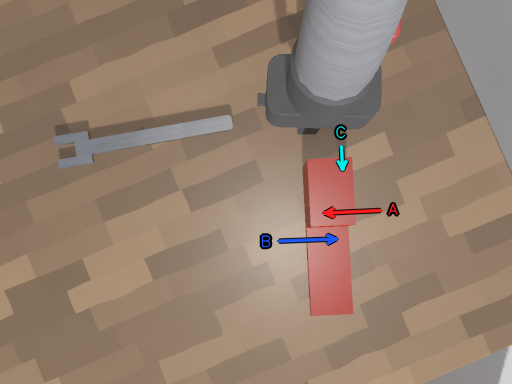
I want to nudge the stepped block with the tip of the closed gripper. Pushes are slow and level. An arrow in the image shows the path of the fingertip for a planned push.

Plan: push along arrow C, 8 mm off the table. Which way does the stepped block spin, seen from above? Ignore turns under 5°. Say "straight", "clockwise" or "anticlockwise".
straight
